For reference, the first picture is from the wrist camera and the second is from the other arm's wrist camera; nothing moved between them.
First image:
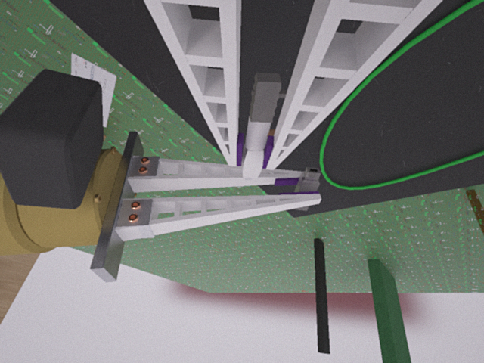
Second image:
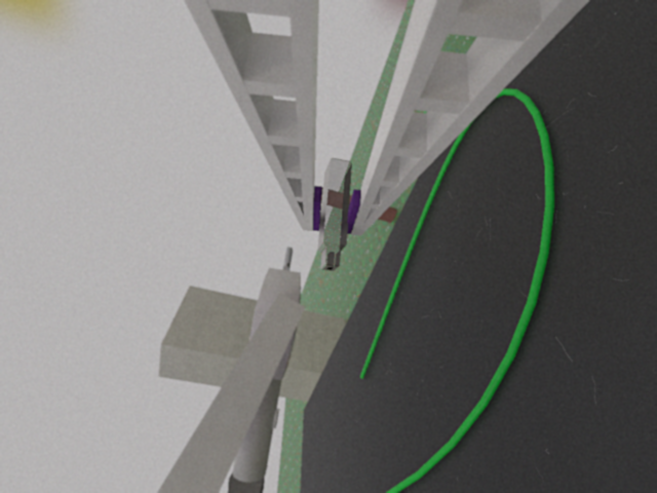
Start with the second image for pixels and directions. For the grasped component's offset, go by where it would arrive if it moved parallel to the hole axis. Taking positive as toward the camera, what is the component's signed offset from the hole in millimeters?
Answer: +41 mm
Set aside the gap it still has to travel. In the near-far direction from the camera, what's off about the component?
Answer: It's too near the camera.
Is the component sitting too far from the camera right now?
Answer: No
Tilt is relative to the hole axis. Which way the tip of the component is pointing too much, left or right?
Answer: It points too much to the right.
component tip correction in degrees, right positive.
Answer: -4
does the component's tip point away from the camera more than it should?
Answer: no
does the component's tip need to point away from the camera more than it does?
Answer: yes
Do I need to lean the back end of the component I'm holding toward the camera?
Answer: Yes.
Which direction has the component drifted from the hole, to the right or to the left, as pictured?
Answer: It has drifted to the left.
